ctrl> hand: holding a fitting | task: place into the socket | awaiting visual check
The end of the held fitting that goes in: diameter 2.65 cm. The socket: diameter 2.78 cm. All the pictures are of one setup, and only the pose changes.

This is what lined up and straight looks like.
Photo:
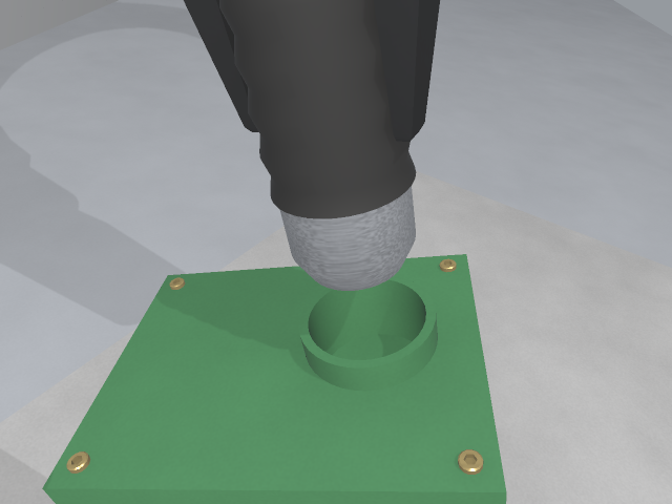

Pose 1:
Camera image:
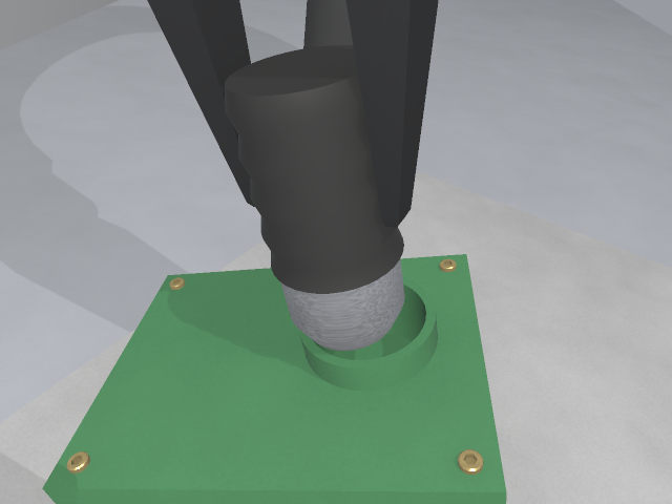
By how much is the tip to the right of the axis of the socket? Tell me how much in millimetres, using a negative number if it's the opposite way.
-3.8
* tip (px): (350, 318)
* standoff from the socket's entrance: 0.1 mm

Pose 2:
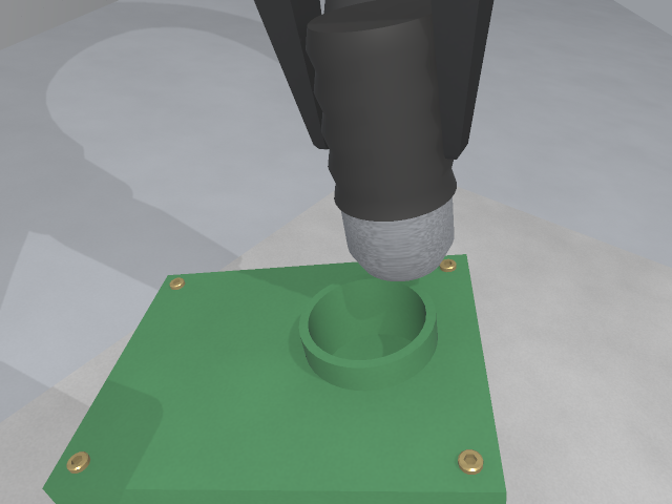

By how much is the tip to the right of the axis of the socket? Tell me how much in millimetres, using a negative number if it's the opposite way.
10.7
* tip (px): (402, 255)
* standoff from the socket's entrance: 3.4 mm
